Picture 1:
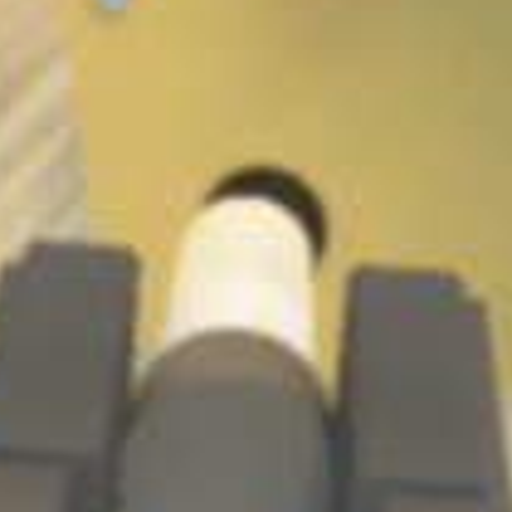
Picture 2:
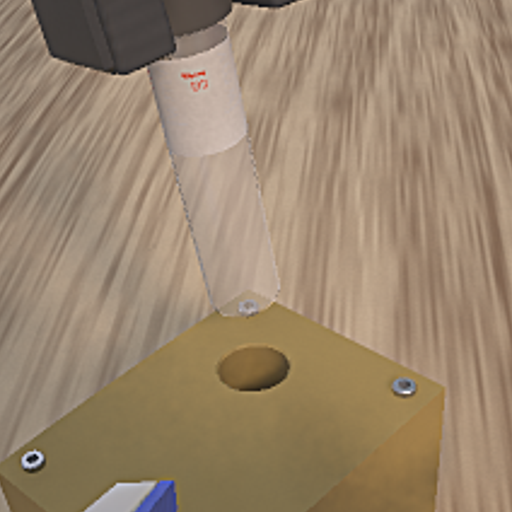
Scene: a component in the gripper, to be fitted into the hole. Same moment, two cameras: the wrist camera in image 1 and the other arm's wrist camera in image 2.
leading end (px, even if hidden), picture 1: (244, 261)
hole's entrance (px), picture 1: (261, 231)
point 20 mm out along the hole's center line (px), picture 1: (232, 272)
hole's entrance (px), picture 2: (253, 366)
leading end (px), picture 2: (245, 296)
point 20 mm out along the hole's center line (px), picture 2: (245, 279)
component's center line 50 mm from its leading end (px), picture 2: (185, 40)
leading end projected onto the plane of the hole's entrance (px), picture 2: (252, 369)
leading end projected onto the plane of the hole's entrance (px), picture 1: (268, 227)
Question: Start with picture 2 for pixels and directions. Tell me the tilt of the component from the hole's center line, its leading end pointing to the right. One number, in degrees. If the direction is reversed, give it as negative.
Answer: 6.7
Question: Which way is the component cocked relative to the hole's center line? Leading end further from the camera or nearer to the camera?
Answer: further
